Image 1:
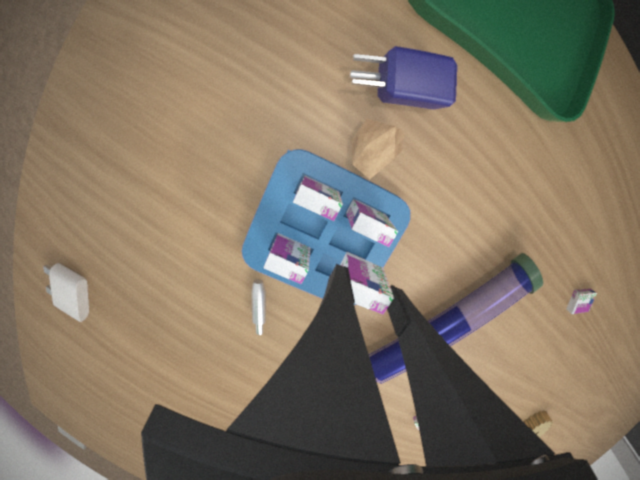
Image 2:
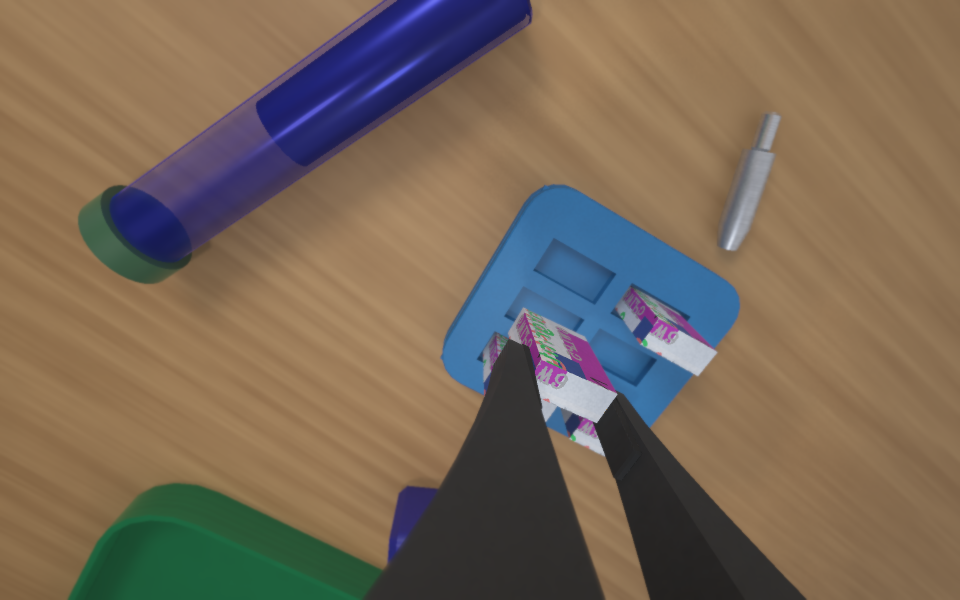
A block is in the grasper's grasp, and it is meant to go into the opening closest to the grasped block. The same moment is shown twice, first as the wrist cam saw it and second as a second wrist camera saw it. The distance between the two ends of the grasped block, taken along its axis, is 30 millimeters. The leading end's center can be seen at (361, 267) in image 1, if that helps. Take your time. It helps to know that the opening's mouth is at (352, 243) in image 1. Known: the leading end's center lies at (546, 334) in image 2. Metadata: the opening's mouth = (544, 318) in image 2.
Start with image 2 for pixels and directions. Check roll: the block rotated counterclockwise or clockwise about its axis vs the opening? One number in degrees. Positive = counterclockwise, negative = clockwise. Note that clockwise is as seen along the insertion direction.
2
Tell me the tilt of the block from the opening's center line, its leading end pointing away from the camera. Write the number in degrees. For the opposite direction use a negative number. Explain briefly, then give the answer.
Leading end at (546, 334)
30 mm back along its center line: (570, 392)
If it were straight, that would be at (563, 389)
The difference has a component of 5.2 px away from the camera
At about 3.82 px/mm, that's 5.2 / 3.82 = 1.4 mm
Its rear end leans asin(1.4 / 30) = 3° that way, so its leading end points towards the camera
So: -3
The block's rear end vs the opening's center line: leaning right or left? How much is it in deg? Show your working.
Leading end at (546, 334)
30 mm back along its center line: (570, 392)
If it were straight, that would be at (563, 389)
The difference has a component of 5.4 px right
At about 4.43 px/mm, that's 5.4 / 4.43 = 1.2 mm
Its rear end leans asin(1.2 / 30) = 2° that way, so its leading end points left
So: Right, 2°
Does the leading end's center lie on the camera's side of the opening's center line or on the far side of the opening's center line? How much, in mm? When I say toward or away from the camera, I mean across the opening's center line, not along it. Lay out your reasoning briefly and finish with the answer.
Image 2: leading end at (546, 334), opening at (544, 318)
Image 1: leading end at (361, 267), opening at (352, 243)
Let g be the gap along the axis, d the offset away from image 2's camera, and s the offset to the right in image 2
s ≈ -0.9 mm
In image 2 it looks 4.7 mm out along the axis: 0.4 g + 0.92 d + 0.01 s = 4.7
In image 1 it looks 12.5 mm out along the axis: 0.38 g - 0.92 d + 0.1 s = 12.5
Solving: g = 22.2 mm, d = -4.5 mm
So: Camera's side, 4.5 mm
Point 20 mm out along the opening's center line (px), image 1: (356, 258)
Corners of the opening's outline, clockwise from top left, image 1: (338, 225), (375, 243), (365, 260), (328, 244)
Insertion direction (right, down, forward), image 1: [0.00, -0.35, 0.94]
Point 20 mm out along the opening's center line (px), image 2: (552, 344)
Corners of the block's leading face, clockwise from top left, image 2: (523, 307), (584, 336), (568, 361), (507, 333)
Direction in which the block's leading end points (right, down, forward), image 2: [-0.05, -0.38, 0.92]
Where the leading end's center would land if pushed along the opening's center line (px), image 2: (537, 306)
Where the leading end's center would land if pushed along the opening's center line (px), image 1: (356, 250)
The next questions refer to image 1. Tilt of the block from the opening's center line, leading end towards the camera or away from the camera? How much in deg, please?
Away, 2°
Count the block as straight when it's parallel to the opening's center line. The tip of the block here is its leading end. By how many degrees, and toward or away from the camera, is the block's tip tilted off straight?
2 degrees, away from the camera.
